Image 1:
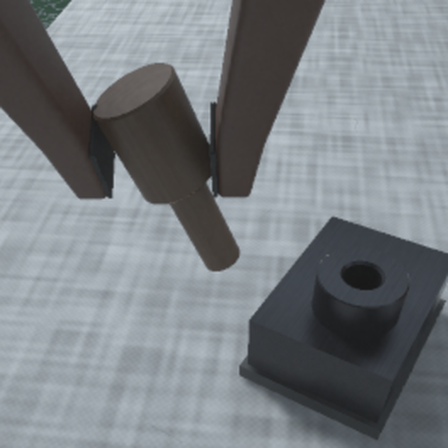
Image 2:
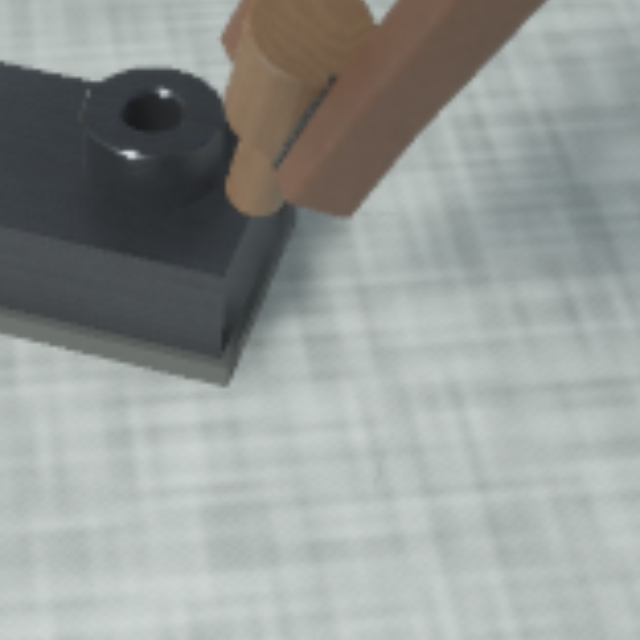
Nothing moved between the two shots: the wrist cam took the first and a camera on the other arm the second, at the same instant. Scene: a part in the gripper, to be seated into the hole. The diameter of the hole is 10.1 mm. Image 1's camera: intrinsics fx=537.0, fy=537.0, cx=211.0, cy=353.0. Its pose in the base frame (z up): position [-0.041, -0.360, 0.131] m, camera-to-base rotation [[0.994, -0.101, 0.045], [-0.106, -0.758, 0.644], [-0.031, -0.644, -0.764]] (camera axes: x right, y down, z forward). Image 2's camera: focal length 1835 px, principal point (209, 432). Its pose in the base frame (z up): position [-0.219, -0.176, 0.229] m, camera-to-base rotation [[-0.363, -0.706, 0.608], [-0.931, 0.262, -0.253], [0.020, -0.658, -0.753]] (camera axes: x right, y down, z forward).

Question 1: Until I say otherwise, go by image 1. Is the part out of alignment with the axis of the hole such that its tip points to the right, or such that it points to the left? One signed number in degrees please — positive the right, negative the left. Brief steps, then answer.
Tip at (222, 257)
30 mm back along its center line: (165, 151)
If it were straight, that would be at (220, 137)
The difference has a component of 52.9 px to the left
At about 5.0 px/mm, that's 52.9 / 5.0 = 10.6 mm
Its rear end leans asin(10.6 / 30) = 21° that way, so its tip points to the right
=> 21
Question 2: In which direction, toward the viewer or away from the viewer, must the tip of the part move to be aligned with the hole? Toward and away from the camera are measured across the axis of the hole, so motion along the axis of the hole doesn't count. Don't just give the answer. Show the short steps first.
Image 1: tip at (222, 257), hole at (362, 275)
Image 2: tip at (256, 189), hole at (153, 109)
Let g be the gap along the axis, d the offset away from image 1's camera, and s the offset to the right in image 1
s ≈ -35.0 mm
In image 1 it looks -2.2 mm out along the axis: 0.76 g + 0.64 d + 0.1 s = -2.2
In image 2 it looks 15.2 mm across the axis (right is positive): -1.0 d - 0.07 s = 15.2
Solving: g = 12.4 mm, d = -12.8 mm
=> away
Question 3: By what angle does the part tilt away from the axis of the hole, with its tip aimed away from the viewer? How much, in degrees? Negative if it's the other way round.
6
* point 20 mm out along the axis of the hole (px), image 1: (378, 210)
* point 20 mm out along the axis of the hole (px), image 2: (152, 9)
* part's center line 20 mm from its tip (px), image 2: (280, 120)
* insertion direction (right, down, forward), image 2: [-0.02, 0.66, 0.75]
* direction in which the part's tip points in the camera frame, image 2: [-0.14, 0.35, 0.92]
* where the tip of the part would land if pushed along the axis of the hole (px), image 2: (253, 250)
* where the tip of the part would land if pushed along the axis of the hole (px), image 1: (223, 295)
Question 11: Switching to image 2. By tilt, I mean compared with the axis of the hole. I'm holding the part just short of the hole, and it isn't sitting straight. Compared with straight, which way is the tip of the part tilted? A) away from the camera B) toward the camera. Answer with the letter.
A
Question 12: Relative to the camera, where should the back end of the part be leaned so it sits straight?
Away from the camera
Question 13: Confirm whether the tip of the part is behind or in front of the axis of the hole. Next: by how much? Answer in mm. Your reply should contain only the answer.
33.5 mm in front
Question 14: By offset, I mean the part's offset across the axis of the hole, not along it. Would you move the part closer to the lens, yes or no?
No
